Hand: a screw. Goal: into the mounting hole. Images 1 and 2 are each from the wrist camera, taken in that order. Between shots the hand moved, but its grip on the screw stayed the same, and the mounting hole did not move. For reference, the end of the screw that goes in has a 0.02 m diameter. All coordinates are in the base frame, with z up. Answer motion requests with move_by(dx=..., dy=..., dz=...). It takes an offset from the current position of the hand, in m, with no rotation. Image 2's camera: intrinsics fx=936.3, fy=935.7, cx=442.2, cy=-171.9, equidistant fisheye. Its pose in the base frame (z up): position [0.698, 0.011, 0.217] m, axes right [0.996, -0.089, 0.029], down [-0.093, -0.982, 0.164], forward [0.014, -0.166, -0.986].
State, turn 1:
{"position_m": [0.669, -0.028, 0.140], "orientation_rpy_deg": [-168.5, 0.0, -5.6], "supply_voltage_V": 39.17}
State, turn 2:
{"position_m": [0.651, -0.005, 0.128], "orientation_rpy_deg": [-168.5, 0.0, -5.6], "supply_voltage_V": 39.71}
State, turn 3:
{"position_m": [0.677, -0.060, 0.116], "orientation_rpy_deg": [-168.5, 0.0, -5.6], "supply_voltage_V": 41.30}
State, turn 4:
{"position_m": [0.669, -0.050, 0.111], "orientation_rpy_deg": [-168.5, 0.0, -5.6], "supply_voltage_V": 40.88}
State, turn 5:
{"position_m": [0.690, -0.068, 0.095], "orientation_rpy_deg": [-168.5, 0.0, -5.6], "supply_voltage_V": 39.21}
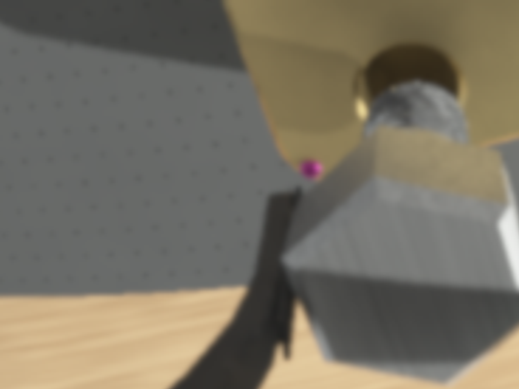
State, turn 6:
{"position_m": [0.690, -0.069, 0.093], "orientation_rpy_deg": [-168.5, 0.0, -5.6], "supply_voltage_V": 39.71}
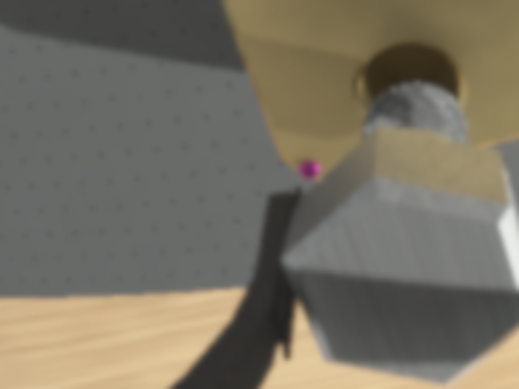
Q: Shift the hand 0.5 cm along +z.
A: move_by(dx=0.000, dy=0.000, dz=0.005)
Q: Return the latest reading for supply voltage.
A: 39.71 V
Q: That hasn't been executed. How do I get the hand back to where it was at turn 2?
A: move_by(dx=-0.039, dy=0.064, dz=0.035)
